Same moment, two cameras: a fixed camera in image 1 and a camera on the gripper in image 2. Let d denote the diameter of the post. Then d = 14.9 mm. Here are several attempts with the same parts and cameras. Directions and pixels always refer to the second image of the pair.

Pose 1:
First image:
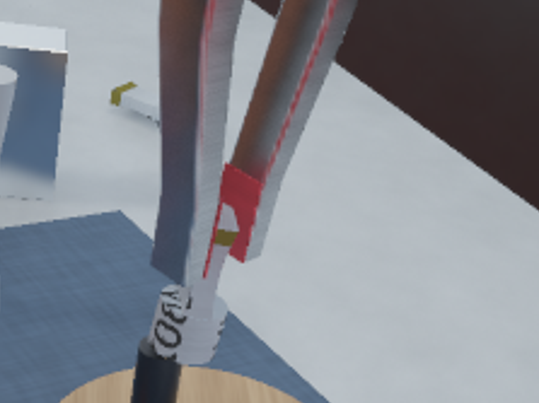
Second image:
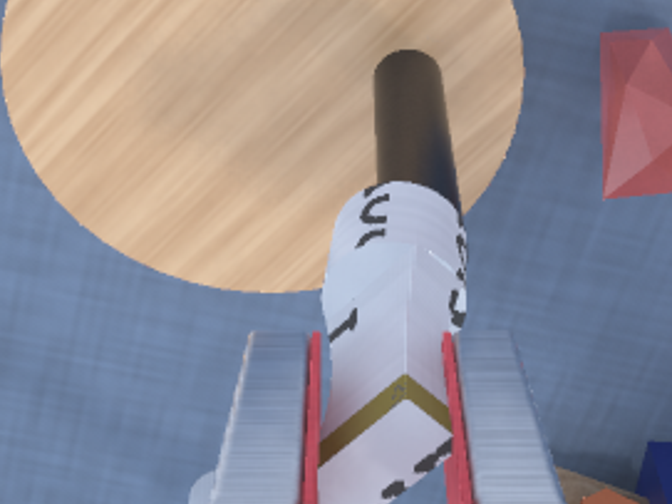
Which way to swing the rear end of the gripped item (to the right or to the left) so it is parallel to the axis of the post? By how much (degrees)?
Right, 5°
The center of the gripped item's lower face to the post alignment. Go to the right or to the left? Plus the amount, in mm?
Right, 3.7 mm
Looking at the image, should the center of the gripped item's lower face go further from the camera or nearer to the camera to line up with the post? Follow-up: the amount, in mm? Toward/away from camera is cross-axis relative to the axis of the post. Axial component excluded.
Further, 4.9 mm
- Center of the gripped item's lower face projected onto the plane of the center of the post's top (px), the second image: x=399, y=233

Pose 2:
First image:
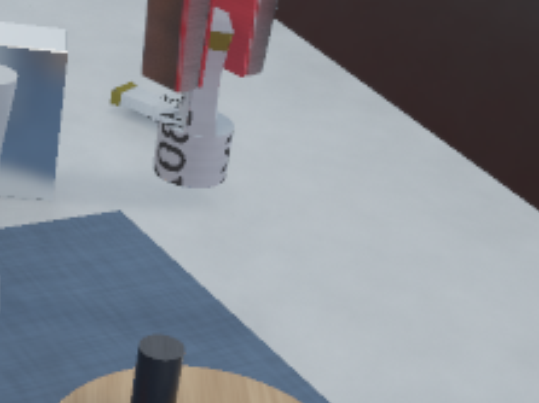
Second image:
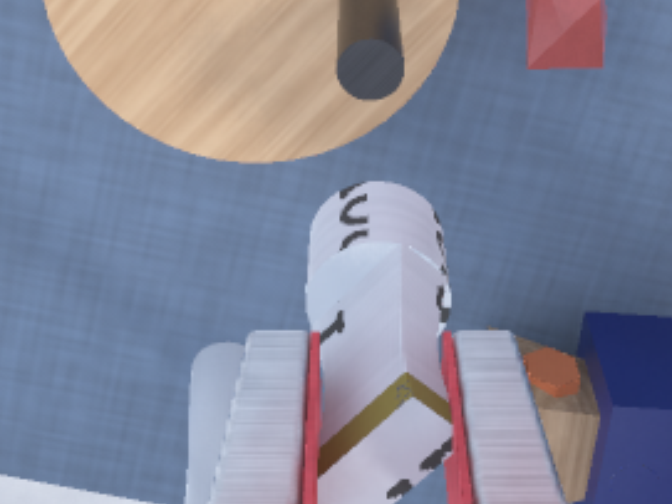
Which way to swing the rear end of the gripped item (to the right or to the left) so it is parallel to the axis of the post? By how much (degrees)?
0°
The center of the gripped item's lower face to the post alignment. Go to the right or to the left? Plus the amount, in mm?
0.0 mm
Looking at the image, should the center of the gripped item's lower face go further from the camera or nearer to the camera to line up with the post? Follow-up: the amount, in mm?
0.0 mm
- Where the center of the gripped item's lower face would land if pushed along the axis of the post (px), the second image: x=370, y=70

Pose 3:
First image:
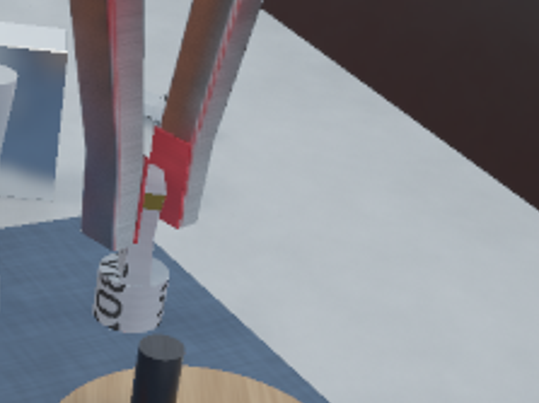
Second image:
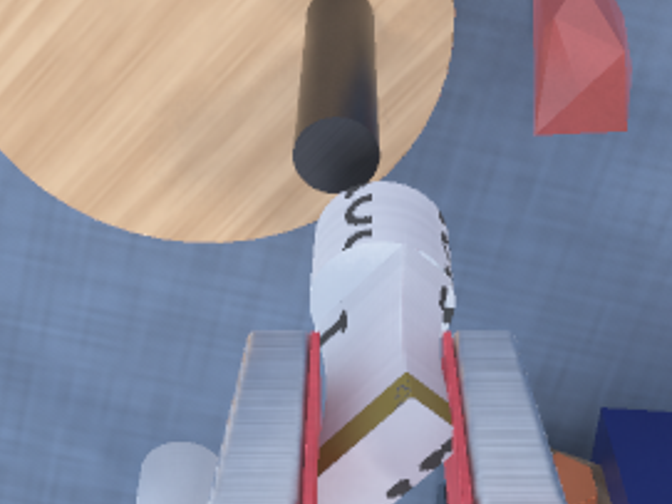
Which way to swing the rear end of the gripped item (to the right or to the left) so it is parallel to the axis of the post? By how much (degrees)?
Right, 1°
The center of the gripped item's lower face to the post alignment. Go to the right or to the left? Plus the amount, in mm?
Left, 7.4 mm
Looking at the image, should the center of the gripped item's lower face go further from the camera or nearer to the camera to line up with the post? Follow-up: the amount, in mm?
Nearer, 9.9 mm
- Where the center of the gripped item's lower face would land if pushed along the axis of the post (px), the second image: x=380, y=205
